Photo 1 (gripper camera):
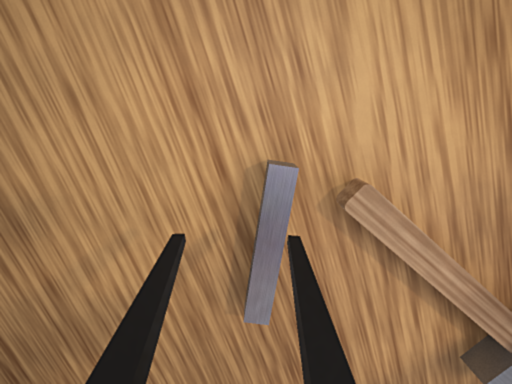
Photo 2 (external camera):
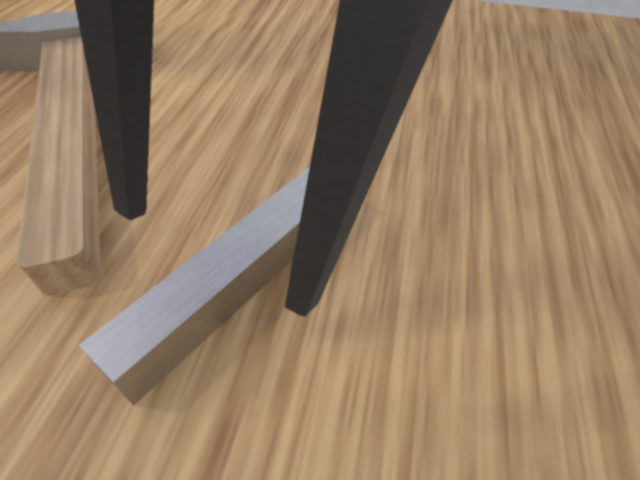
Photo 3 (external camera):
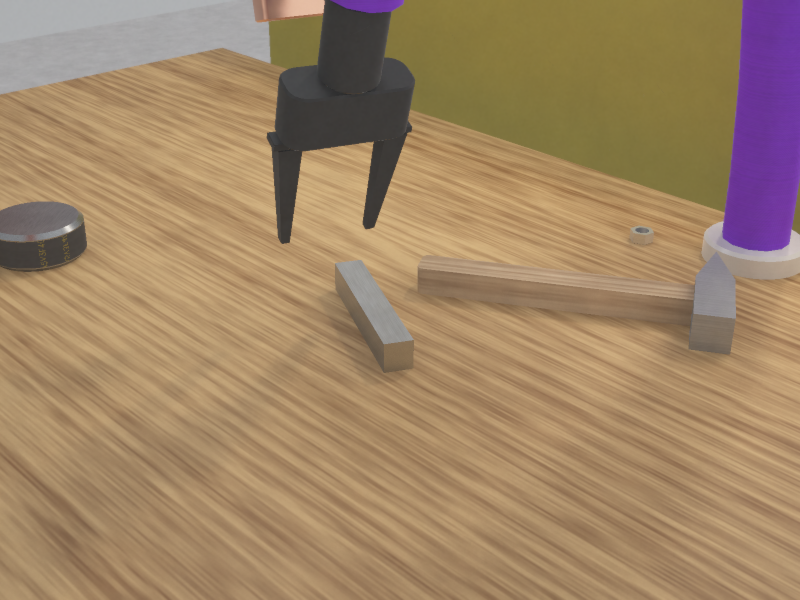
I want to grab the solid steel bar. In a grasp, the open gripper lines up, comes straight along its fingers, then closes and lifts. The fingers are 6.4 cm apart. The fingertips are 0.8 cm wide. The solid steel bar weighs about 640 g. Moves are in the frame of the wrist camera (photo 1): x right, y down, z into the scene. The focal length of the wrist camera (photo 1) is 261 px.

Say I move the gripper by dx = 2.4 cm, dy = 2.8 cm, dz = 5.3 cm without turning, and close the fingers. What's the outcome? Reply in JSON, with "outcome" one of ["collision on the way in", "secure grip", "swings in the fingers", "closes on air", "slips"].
{"outcome": "closes on air"}
